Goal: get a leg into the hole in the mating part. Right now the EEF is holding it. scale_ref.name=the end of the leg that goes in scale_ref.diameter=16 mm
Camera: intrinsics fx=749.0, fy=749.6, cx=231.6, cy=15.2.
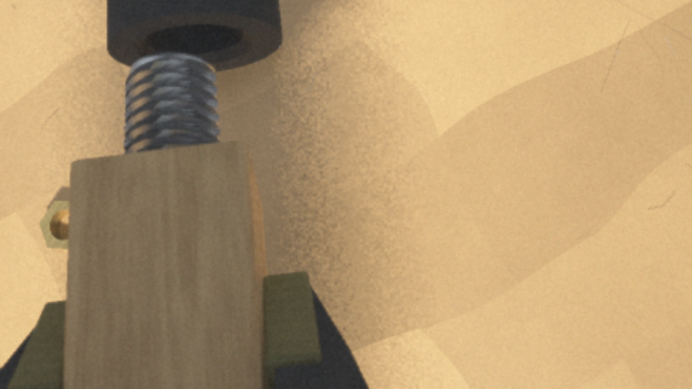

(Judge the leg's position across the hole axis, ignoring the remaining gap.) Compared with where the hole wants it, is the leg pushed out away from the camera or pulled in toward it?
Pulled in
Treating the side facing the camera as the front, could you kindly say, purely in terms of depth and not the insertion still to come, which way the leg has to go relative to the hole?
Toward the back
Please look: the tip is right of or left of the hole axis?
left
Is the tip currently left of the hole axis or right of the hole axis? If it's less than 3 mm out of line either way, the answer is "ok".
left
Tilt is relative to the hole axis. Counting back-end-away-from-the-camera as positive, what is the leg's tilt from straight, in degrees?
-15 degrees
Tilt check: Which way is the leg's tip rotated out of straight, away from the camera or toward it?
The tip is rotated 15° away from the camera.
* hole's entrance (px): (195, 46)
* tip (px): (170, 75)
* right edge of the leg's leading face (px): (212, 73)
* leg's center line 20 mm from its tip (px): (173, 183)
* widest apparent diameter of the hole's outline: 99 px
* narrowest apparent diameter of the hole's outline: 34 px
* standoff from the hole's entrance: 6 mm
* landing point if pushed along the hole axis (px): (169, 44)
